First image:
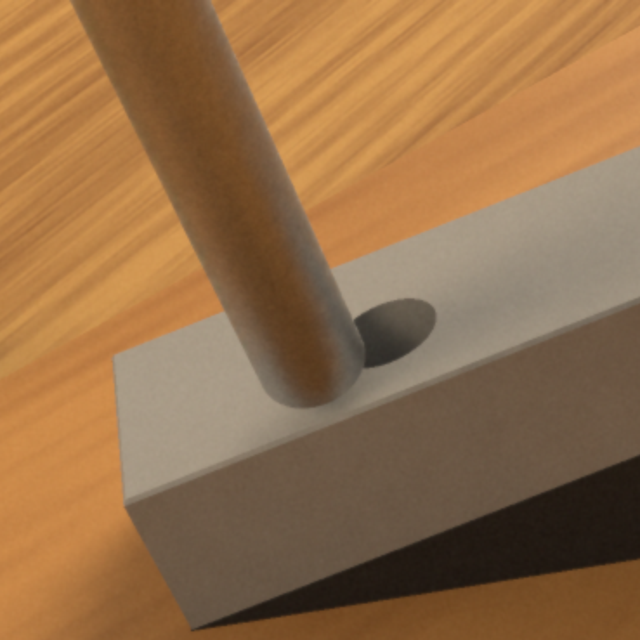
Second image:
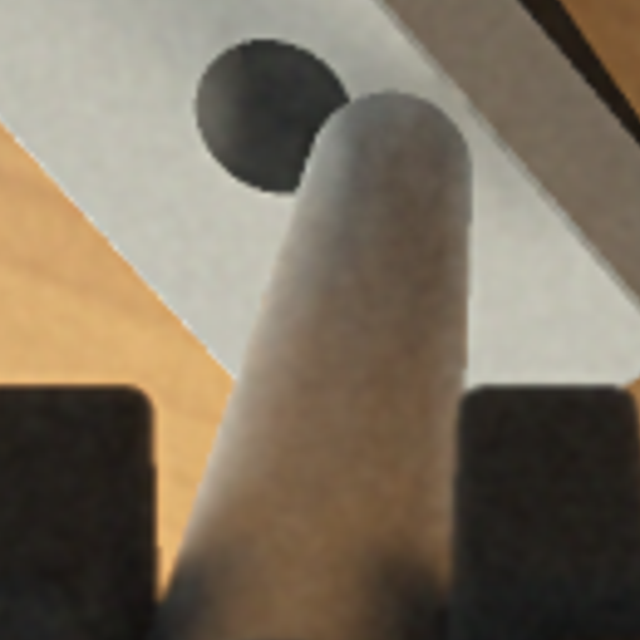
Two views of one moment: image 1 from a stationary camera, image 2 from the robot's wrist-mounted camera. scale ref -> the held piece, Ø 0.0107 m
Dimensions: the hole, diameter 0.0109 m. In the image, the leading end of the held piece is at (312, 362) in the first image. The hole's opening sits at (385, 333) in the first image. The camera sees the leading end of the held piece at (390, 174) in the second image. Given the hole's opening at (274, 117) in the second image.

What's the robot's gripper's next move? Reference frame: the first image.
Tilt the held piece's tail end 20° further from the camera, pivoting on its tip. Move the held piece 7.7 mm to the right and 4.2 mm further from the camera. Then push it straight in.
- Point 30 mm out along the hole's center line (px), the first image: (268, 87)
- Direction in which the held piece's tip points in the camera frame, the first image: [0.20, 0.55, 0.81]
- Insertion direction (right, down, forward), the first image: [0.33, 0.76, 0.56]
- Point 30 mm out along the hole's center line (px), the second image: (137, 319)
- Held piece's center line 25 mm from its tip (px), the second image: (378, 242)
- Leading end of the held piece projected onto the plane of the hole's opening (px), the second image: (402, 154)
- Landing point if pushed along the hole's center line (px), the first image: (324, 387)
